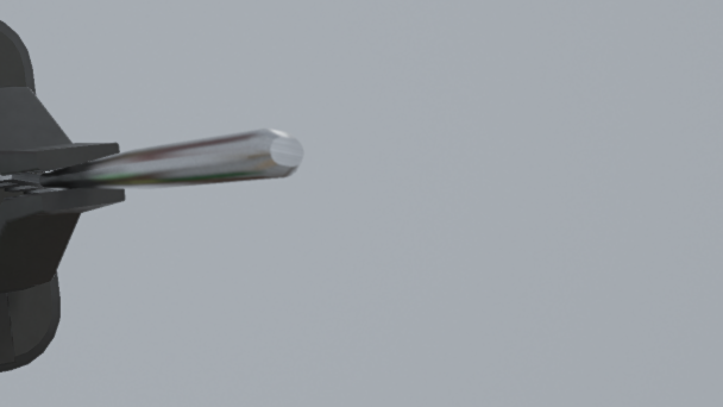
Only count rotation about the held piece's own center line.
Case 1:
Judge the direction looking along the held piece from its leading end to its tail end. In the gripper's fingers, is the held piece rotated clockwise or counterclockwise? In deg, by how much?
Clockwise, 15°

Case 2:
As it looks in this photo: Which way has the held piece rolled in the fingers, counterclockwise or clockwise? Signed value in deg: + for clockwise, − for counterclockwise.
+15

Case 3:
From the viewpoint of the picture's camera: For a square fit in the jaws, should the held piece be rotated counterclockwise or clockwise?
Counterclockwise

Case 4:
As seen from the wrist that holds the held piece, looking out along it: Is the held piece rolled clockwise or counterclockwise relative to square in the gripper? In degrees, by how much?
Counterclockwise, 15°
